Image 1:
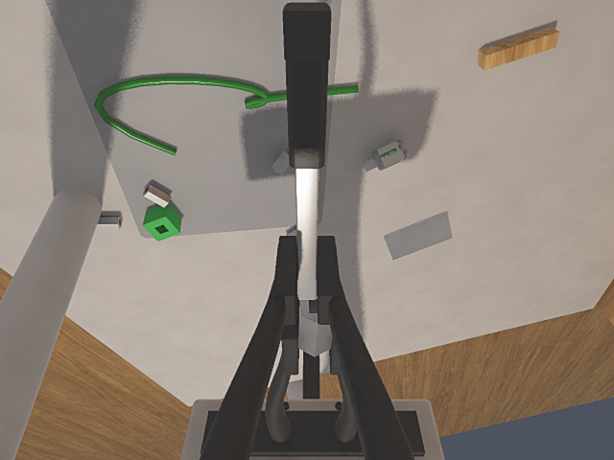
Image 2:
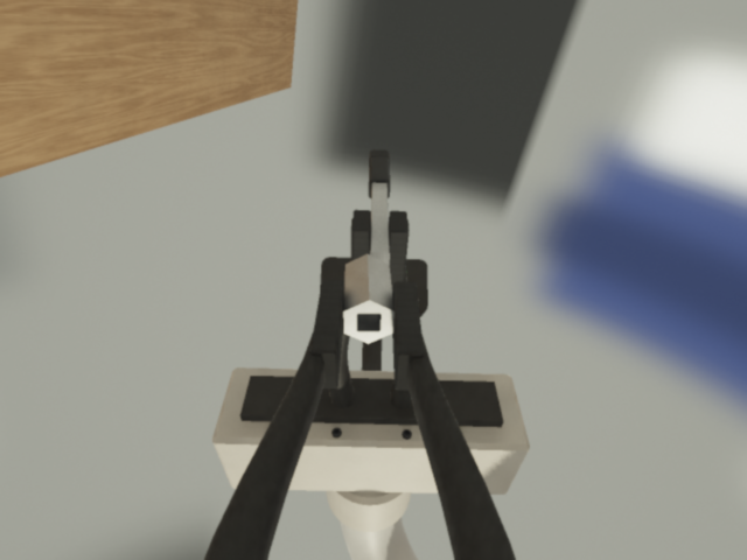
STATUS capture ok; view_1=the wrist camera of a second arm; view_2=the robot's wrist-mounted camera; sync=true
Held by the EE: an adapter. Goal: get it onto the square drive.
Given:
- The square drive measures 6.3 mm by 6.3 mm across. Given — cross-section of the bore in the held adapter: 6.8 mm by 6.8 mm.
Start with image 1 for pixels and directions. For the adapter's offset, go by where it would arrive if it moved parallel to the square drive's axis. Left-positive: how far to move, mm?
4.0 mm
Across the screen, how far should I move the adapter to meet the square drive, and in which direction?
4.0 mm to the left
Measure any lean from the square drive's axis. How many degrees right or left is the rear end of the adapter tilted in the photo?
2° left.
